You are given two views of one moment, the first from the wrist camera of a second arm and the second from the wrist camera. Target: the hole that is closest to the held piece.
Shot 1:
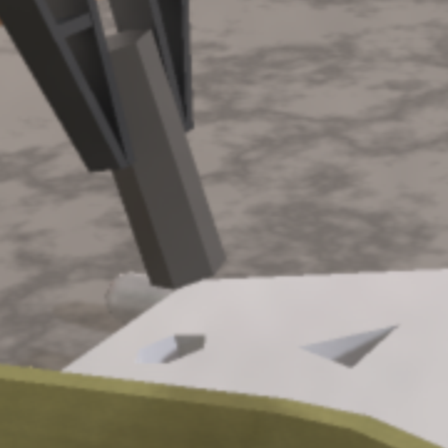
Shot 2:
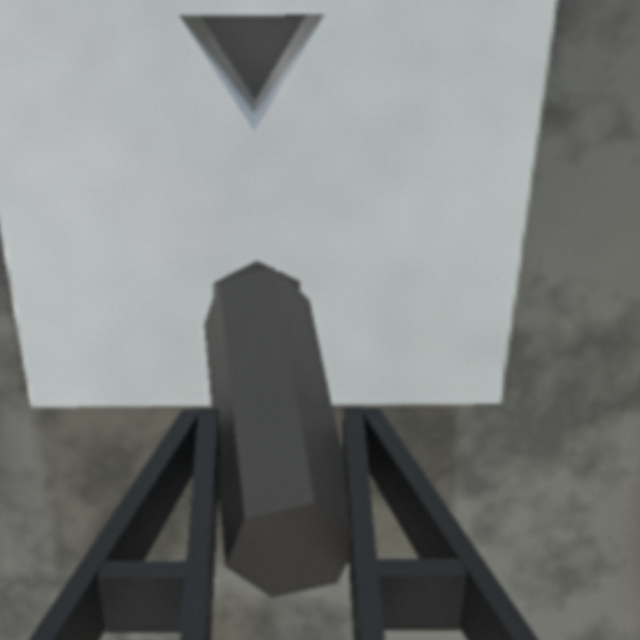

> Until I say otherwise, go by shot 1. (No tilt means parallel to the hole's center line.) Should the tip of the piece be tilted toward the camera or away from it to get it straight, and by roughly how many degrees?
Toward the camera, 4°
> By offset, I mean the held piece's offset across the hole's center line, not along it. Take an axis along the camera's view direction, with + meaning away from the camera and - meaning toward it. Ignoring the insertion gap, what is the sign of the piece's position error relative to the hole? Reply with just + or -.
-
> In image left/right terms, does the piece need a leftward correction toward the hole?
Yes
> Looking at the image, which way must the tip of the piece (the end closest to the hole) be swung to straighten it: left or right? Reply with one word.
left
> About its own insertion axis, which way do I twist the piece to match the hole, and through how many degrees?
Counterclockwise, through 18 degrees.
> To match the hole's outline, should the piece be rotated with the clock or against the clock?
against
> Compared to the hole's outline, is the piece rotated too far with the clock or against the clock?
with
